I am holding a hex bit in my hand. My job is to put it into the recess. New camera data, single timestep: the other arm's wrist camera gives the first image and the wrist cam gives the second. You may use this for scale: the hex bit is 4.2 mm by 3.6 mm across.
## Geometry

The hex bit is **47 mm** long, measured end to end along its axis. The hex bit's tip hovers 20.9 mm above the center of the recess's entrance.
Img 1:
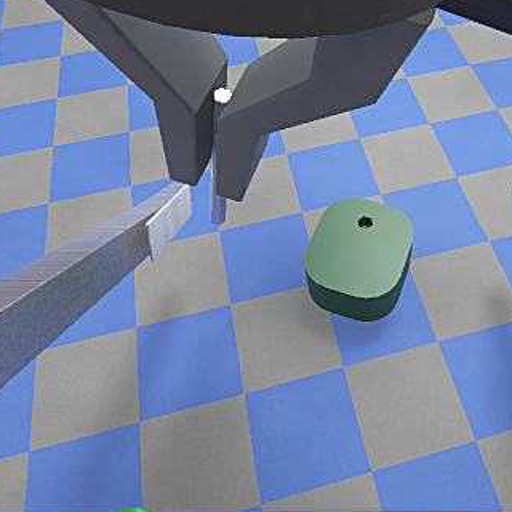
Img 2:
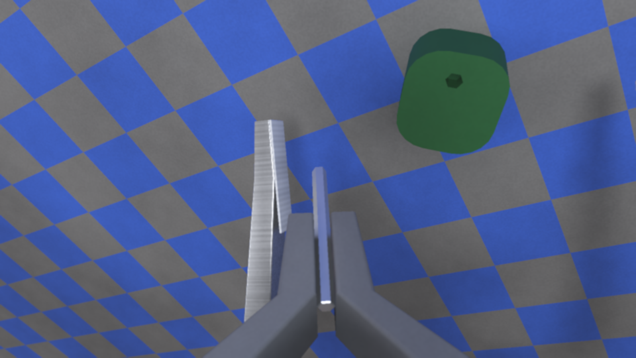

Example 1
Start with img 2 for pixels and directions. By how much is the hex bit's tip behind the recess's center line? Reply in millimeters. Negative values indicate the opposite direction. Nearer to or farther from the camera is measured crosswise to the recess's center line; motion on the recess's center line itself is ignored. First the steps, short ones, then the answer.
Img 2: leading end at [319, 171], recess at [454, 81]
Img 1: leading end at [217, 219], recess at [365, 222]
Let g be the gap along the axis, d the offset away from img 2's camera, and s the offset to the right in img 2
s ≈ -32.5 mm
In img 2 it looks 25.2 mm out along the axis: 0.47 g + 0.86 d + 0.21 s = 25.2
In img 1 it looks 0.8 mm out along the axis: 0.58 g - 0.77 d - 0.26 s = 0.8
Solving: g = 21.0 mm, d = 25.8 mm
=> 25.8
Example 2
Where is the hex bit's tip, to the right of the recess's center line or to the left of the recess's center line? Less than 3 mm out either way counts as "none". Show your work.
Leading end at [319, 171], recess at [454, 81]
Gap along the axis ≈ 20.9 mm
Pushed straight in, it lands at [333, 131]
Its miss has a component of 107.1 px to the left
Scale that way ≈ 3.3 px/mm
Offset = 107.1 / 3.3 = 32.5 mm
=> left
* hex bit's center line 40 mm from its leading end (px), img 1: [221, 119]
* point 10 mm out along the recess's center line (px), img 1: [365, 202]
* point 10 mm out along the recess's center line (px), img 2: [453, 98]
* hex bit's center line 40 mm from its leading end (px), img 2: [324, 280]
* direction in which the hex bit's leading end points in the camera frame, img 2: [-0.02, -0.65, 0.76]
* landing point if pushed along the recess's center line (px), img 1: [232, 260]
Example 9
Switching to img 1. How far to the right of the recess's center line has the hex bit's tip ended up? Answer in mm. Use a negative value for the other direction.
-41.0
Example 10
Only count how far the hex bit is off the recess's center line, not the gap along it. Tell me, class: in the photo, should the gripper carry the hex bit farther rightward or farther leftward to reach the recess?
It should carry it farther rightward.
